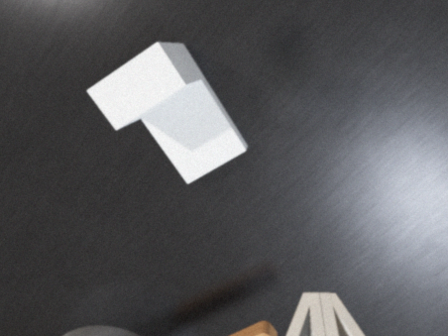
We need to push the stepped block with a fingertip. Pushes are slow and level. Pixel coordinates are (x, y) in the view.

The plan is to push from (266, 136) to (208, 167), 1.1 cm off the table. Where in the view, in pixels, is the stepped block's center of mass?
(168, 102)

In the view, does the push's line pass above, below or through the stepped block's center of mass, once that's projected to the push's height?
Below it

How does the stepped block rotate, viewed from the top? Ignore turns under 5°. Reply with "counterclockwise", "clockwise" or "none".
clockwise
